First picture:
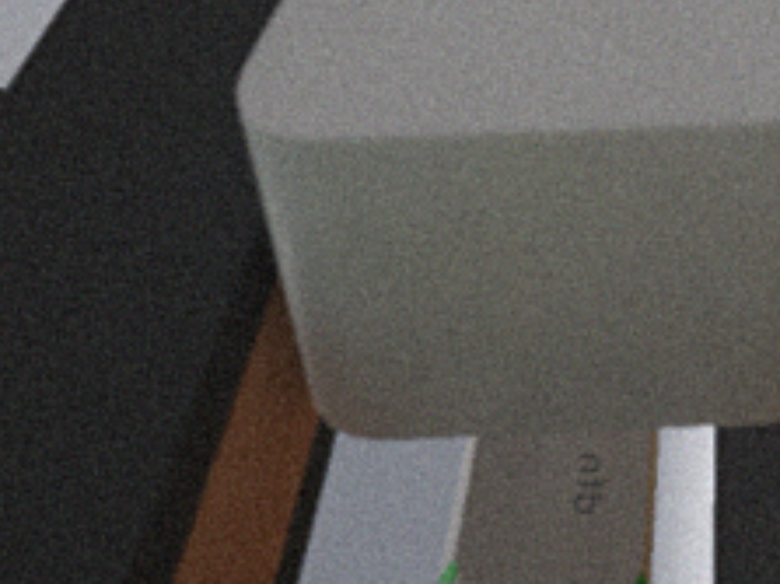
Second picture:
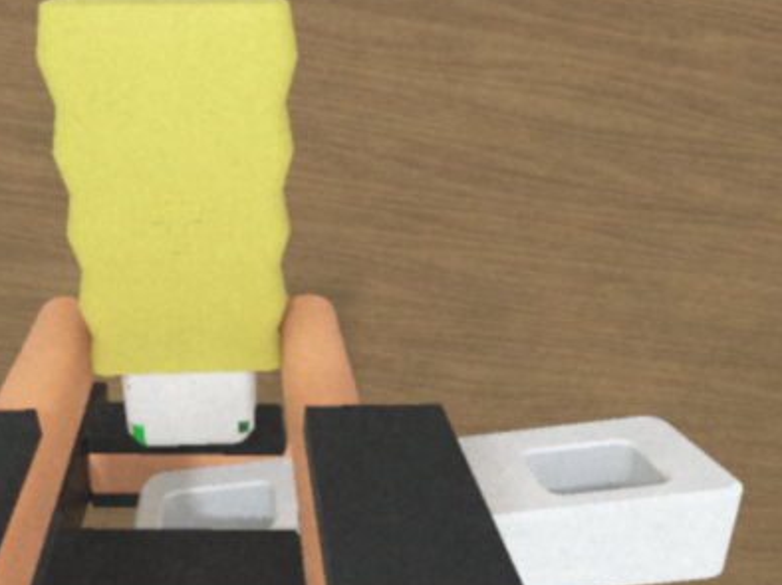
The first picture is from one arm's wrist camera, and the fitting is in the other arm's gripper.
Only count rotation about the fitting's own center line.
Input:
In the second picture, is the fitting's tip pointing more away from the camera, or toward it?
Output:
Away
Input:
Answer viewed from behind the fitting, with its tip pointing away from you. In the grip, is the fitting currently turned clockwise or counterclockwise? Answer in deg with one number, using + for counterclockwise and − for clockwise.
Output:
2
